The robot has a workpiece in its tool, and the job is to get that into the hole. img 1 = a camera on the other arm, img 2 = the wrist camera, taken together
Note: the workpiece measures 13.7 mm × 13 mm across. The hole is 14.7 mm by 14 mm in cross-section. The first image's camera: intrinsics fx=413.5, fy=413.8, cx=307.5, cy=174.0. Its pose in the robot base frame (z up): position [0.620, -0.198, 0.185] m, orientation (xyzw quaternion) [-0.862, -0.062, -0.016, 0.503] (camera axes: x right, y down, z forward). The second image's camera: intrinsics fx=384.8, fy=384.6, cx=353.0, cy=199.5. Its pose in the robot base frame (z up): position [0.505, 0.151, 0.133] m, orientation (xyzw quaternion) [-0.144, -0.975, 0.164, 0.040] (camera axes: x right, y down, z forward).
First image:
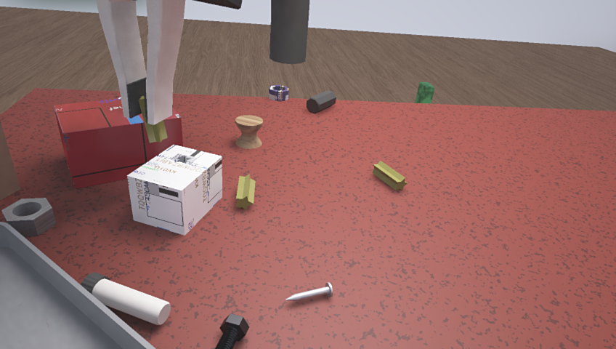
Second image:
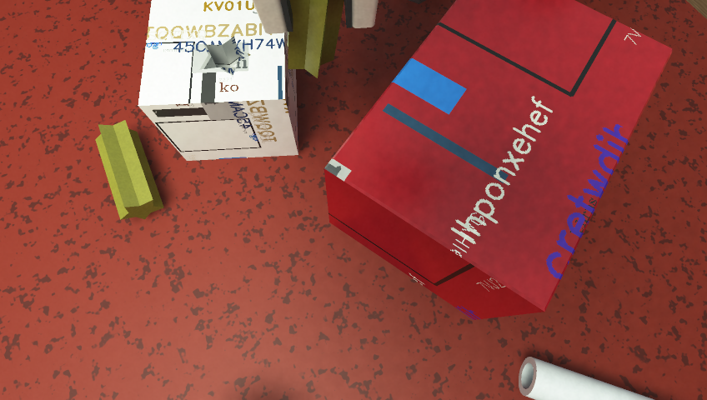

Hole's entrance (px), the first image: [181, 158]
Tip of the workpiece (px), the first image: [157, 139]
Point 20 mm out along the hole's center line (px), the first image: [179, 133]
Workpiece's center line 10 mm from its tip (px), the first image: [154, 127]
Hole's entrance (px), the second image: [225, 54]
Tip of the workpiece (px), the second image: [308, 58]
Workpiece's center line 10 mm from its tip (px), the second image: [311, 31]
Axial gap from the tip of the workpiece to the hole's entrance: 6 mm
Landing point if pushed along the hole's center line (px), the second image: [310, 73]
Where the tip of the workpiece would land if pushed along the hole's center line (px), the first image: [158, 147]
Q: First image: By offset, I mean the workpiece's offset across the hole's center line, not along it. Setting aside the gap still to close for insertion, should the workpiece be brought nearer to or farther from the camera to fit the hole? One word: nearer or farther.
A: nearer
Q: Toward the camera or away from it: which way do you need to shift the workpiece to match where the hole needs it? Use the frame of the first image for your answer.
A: Toward
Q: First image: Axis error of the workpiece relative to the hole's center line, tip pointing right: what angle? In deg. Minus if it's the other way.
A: 8
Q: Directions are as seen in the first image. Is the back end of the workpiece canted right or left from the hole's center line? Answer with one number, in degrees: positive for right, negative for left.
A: -8
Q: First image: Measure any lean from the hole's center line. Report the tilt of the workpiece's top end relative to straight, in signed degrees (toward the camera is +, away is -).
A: -4°
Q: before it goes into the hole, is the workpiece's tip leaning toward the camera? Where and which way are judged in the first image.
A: yes
